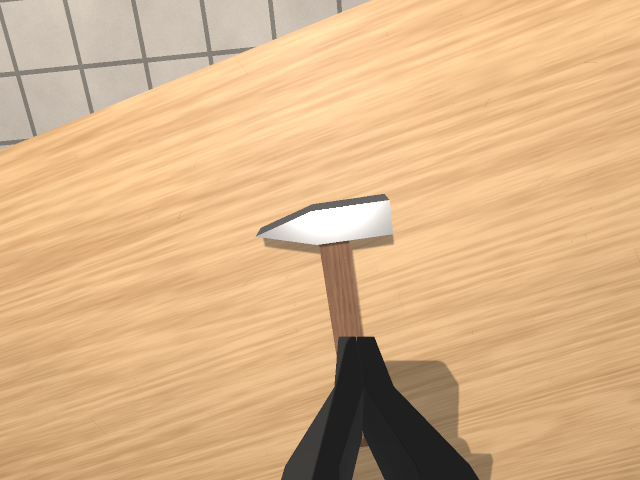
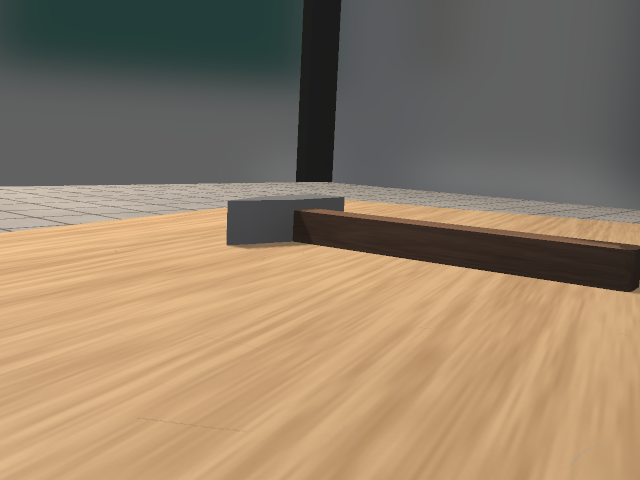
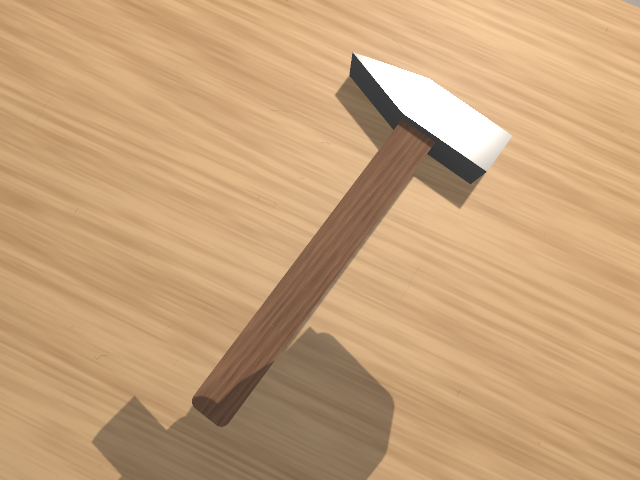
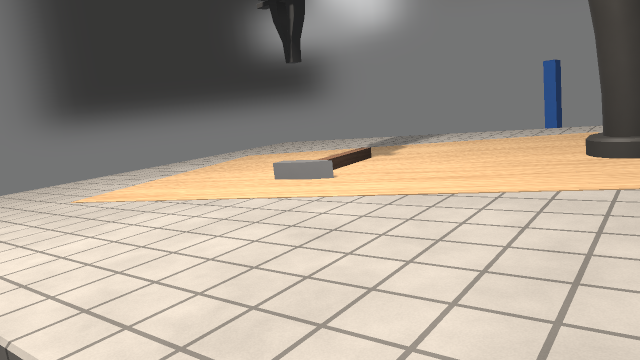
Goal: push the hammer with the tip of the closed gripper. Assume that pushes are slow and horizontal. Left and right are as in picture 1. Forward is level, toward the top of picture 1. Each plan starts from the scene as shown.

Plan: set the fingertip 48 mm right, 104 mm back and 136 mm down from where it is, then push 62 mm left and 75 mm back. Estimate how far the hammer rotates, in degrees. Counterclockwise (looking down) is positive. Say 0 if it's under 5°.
-12

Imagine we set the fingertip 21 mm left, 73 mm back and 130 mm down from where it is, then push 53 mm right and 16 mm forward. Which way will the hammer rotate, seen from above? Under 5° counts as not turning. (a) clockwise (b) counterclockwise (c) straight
b

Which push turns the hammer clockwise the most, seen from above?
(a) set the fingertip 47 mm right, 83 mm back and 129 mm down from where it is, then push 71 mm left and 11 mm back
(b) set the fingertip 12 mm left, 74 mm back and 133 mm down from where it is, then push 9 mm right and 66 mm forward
(a)
